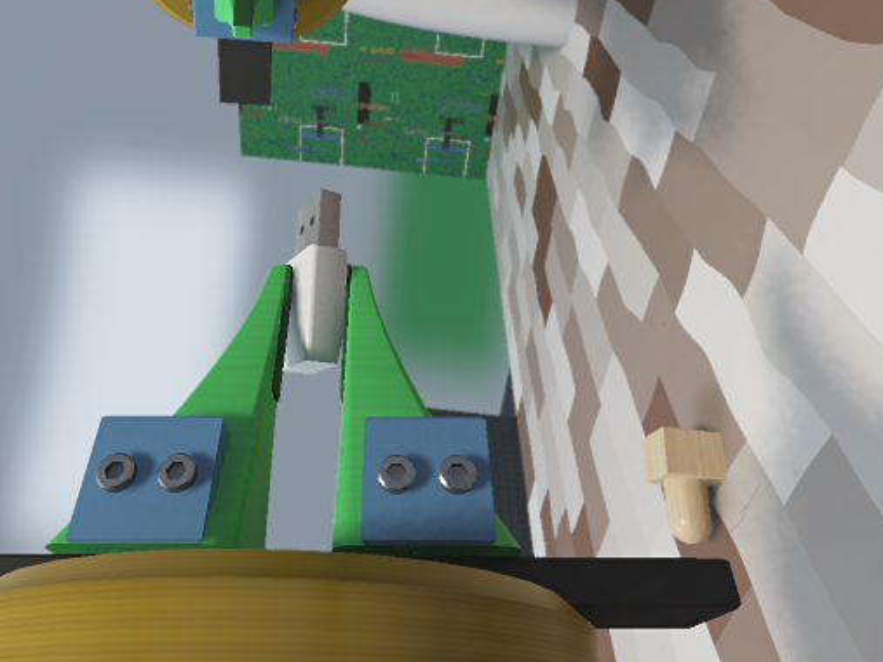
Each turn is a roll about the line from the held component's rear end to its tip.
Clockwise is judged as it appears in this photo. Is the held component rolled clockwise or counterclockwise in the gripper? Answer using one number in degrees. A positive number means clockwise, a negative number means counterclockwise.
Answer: 29

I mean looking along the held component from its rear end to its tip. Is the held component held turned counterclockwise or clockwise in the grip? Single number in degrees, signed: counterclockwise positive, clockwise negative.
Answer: -29

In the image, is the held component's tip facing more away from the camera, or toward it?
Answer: away

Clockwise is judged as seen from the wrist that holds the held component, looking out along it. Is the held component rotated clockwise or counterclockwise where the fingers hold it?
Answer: clockwise

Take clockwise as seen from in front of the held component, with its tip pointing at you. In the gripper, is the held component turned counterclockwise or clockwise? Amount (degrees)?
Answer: 29° counterclockwise
